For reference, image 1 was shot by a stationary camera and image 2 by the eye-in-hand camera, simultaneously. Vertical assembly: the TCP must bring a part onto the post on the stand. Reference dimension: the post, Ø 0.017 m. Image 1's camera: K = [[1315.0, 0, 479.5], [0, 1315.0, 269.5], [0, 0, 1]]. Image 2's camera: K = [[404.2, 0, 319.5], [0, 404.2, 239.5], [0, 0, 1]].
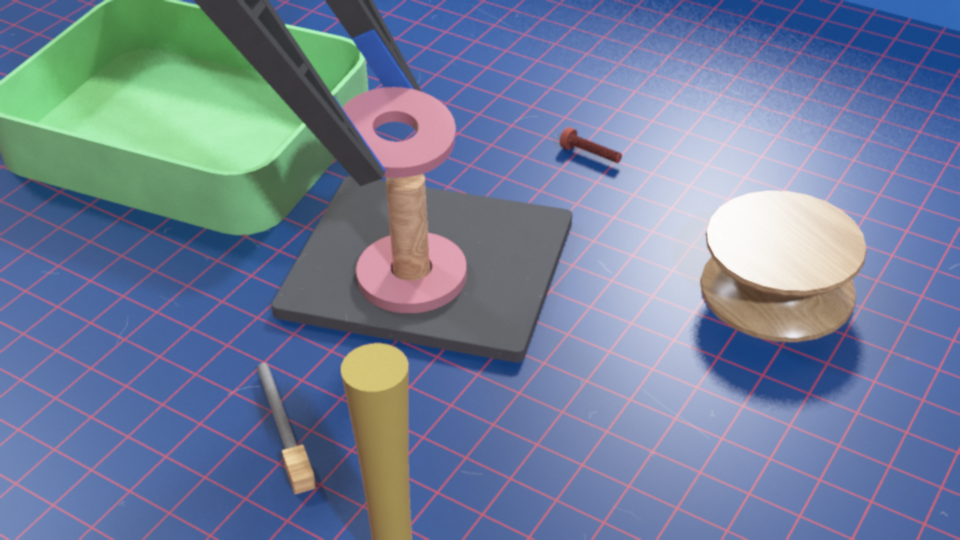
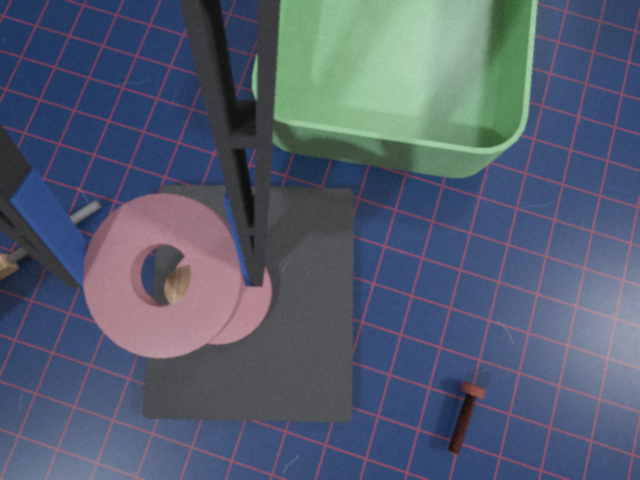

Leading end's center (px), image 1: (395, 136)
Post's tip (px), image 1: (405, 179)
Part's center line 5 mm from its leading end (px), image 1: (395, 128)
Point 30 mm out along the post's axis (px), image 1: (401, 121)
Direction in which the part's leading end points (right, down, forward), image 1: [-0.07, 0.67, 0.74]
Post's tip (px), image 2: (187, 287)
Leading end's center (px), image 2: (169, 274)
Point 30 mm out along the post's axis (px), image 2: (155, 283)
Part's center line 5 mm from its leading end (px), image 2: (162, 274)
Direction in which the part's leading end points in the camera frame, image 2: [0.09, 0.04, 1.00]
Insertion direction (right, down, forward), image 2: [-0.01, 0.16, 0.99]
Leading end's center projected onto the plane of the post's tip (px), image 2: (189, 278)
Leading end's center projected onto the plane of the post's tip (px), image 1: (398, 176)

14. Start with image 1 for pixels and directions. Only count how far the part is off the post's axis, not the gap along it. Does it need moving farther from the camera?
No.

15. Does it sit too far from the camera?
Yes.

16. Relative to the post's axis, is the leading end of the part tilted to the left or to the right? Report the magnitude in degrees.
Left, 4°

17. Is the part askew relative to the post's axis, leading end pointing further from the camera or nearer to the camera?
Further

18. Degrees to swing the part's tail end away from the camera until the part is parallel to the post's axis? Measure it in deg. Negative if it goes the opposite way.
7

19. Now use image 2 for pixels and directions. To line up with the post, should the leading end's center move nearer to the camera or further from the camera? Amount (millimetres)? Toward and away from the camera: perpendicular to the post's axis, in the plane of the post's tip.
0 mm
